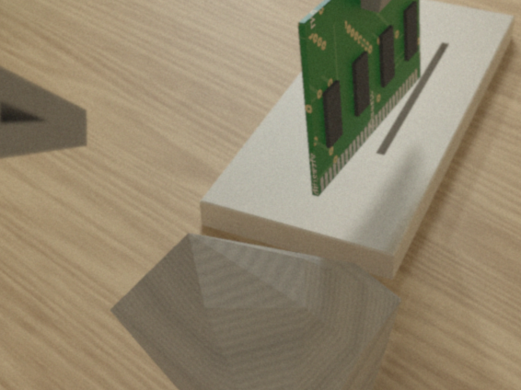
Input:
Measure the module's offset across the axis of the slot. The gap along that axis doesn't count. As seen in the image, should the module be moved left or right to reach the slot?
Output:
Right
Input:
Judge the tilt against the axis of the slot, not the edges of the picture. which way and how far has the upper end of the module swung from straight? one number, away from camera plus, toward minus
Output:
+4°
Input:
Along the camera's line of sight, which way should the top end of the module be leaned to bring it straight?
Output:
Toward the camera
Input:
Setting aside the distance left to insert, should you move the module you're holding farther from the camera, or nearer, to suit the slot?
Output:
Farther
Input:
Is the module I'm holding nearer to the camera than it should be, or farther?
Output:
It's nearer than it should be.
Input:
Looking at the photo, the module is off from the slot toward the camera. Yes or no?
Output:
Yes
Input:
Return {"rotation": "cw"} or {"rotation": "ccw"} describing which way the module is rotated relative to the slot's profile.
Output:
{"rotation": "cw"}
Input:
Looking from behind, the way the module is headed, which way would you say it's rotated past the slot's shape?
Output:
Clockwise.
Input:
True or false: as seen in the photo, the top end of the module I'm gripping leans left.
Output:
True
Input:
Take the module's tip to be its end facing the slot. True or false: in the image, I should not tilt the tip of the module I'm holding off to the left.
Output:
False
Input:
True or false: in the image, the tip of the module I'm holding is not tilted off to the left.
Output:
True
